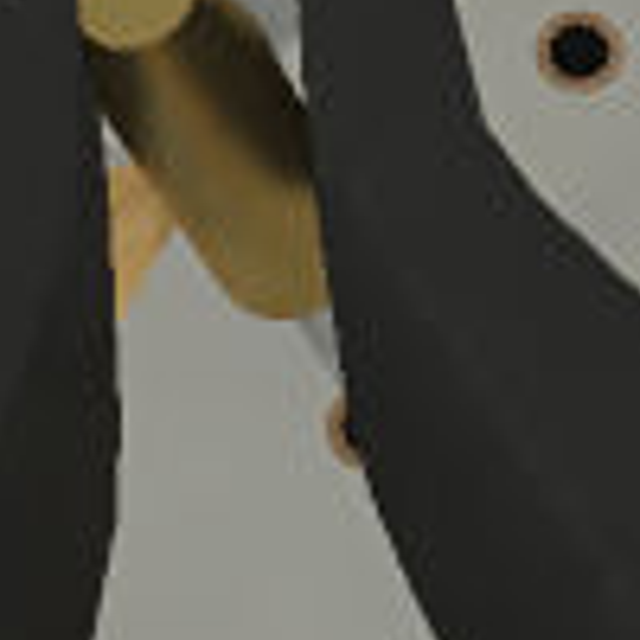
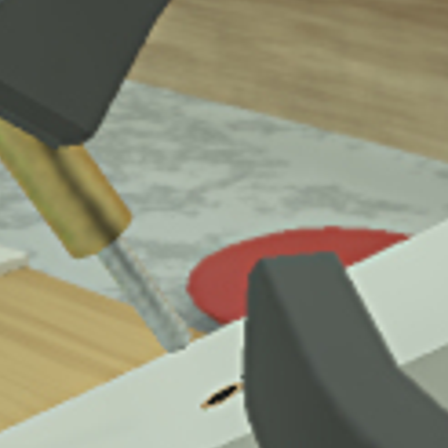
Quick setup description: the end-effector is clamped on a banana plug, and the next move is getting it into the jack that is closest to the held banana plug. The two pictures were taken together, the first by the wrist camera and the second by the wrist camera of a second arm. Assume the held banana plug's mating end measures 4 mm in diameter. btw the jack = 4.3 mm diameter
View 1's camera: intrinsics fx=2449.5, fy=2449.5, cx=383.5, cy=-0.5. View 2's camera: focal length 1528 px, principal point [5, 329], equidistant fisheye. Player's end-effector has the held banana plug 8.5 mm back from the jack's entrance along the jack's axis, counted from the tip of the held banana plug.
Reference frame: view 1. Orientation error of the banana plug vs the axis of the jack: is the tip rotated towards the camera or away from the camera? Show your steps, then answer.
Tip at [363, 367]
30 mm back along its center line: [230, 149]
If it were straight, that would be at [324, 203]
The difference has a component of 80.0 px away from the camera
At about 17.65 px/mm, that's 80.0 / 17.65 = 4.5 mm
Its back end leans asin(4.5 / 30) = 9° that way, so its tip points towards the camera
=> towards

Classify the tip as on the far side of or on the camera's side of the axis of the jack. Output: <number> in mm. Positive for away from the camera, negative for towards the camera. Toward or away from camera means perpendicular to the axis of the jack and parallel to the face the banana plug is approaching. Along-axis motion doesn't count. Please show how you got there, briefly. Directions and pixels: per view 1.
View 1: tip at [363, 367], jack at [373, 425]
View 2: tip at [180, 345], jack at [222, 395]
Let g be the gap along the axis, d the offset away from view 1's camera, and s the offset to the right in view 1
s ≈ 0.3 mm
In view 1 it looks 3.6 mm out along the axis: 0.27 g + 0.96 d = 3.6
In view 2 it looks 8.1 mm out along the axis: 0.97 g - 0.1 d + 0.24 s = 8.1
Solving: g = 8.4 mm, d = 1.4 mm
=> 1.4

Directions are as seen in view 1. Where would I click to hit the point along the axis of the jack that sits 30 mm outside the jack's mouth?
[338, 281]

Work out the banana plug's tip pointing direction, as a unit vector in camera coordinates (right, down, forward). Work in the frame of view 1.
[0.23, 0.51, 0.83]

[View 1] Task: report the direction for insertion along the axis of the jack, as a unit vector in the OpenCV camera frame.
[0.06, 0.42, 0.90]

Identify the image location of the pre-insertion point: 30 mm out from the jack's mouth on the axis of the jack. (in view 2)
[105, 192]

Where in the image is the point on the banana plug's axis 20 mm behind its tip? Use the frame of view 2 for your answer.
[92, 222]

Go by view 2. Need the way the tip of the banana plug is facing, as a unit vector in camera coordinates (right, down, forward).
[0.57, 0.75, 0.33]

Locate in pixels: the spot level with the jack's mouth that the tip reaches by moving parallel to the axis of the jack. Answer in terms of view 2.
[212, 401]

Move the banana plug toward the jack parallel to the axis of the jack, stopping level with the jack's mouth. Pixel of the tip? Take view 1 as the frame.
[372, 404]
